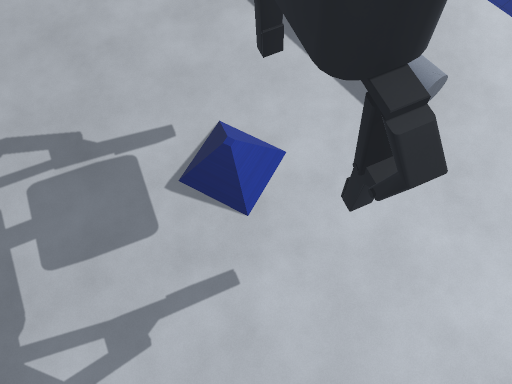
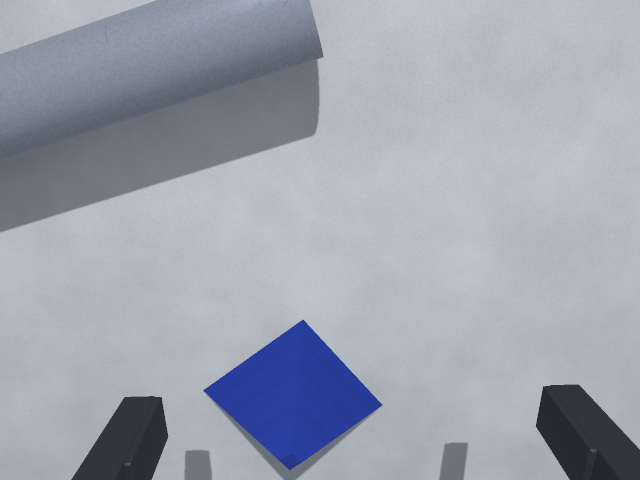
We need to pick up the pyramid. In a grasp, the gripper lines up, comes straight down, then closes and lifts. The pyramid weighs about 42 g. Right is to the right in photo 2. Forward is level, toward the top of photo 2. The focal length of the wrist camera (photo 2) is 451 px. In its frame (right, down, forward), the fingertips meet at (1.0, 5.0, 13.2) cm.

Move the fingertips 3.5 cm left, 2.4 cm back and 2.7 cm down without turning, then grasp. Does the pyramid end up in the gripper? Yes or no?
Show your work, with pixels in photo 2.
Open fingertips: (97, 417) and (397, 408)
Their height above the table: 3.7 cm
Way in: clear.
Between the pads: nothing. They close 1.5 cm short of it.
Answer: No

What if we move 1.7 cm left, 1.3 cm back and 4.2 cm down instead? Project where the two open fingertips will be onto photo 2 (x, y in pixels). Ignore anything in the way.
(158, 367) and (438, 360)

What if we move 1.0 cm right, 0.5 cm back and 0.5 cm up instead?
(198, 442) and (578, 431)

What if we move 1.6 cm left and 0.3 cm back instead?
(110, 424) and (482, 414)

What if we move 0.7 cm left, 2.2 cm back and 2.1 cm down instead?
(170, 424) and (478, 415)

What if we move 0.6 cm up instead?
(158, 433) and (549, 421)
